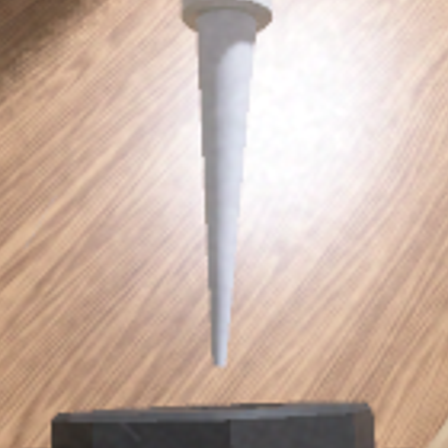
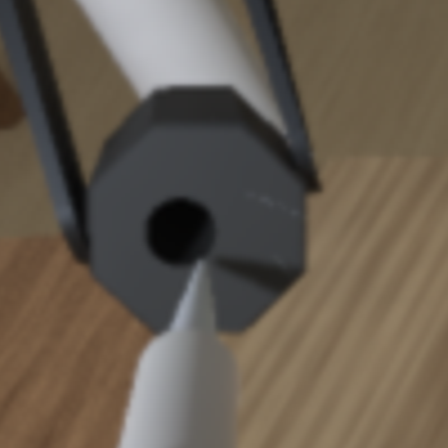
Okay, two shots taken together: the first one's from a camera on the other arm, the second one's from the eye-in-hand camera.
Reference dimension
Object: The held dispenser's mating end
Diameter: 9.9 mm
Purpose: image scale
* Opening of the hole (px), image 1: (237, 406)
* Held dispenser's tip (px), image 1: (219, 366)
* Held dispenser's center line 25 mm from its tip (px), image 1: (222, 203)
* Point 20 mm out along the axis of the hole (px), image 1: (232, 267)
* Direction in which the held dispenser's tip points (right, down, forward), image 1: [-0.02, 0.98, -0.18]
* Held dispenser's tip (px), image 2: (202, 265)
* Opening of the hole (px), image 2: (180, 232)
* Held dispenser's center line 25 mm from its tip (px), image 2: (197, 308)
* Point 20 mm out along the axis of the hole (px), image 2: (179, 259)
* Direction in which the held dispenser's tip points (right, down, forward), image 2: [0.06, -0.22, 0.97]
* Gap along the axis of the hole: 5.9 mm
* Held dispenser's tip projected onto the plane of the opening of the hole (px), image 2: (202, 257)
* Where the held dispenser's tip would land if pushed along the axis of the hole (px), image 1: (220, 406)
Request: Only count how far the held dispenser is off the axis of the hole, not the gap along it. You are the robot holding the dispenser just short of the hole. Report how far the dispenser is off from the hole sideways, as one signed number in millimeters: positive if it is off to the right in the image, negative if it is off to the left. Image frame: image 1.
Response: -2.4 mm
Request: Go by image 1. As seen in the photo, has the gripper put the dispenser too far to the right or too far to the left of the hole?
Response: It has put it too far to the left.
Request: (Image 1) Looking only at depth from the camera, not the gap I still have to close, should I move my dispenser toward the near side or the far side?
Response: Toward the near side.
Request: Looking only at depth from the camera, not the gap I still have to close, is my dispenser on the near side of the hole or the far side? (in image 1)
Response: It's on the far side.
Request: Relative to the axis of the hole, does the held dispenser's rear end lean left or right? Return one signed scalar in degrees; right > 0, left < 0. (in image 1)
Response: +3
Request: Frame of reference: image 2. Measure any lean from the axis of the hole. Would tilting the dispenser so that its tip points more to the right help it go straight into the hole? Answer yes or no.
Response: no
